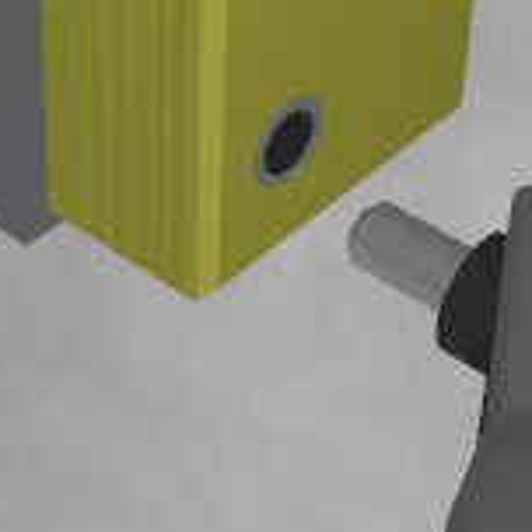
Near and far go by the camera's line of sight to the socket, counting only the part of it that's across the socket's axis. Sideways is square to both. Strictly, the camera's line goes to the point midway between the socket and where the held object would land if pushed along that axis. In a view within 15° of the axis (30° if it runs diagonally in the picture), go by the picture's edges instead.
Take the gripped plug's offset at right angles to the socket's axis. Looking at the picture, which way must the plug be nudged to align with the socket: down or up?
Up
